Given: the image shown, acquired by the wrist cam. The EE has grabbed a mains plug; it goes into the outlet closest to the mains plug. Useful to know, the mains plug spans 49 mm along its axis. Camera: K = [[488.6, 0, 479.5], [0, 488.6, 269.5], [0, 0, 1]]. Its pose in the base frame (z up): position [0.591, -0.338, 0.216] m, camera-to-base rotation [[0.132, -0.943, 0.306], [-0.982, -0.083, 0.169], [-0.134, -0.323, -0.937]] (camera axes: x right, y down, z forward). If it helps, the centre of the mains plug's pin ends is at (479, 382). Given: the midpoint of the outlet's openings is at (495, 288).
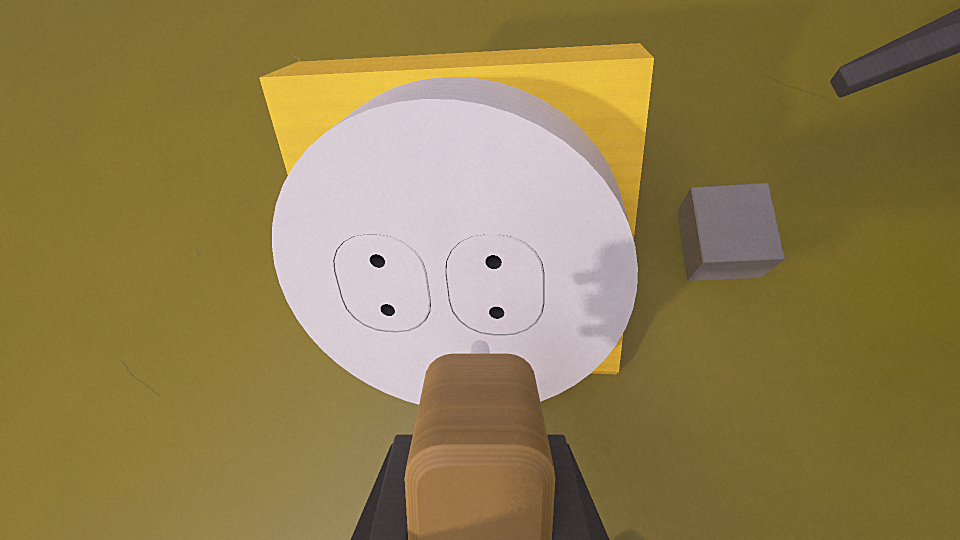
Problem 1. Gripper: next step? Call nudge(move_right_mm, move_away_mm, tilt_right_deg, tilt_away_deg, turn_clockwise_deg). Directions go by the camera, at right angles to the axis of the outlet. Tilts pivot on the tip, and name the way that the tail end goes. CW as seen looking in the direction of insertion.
nudge(-0.5, -1.6, -5, 15, -3)
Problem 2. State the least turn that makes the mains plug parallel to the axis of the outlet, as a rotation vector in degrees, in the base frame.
[-4, -14, -6]
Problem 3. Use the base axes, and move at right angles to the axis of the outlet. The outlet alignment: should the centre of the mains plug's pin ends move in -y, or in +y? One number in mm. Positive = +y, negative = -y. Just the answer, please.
+0.2
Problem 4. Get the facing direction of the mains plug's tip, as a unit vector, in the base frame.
[0.58, 0.19, -0.79]
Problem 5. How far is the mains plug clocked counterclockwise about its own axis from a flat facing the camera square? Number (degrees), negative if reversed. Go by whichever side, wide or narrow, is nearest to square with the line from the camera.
0
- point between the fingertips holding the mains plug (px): (479, 448)
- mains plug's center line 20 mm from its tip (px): (479, 433)
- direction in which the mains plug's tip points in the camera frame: [0.00, -0.31, 0.95]
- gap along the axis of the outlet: 38.5 mm
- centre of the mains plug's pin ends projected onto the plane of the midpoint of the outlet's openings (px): (495, 292)
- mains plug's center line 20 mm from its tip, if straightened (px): (467, 450)
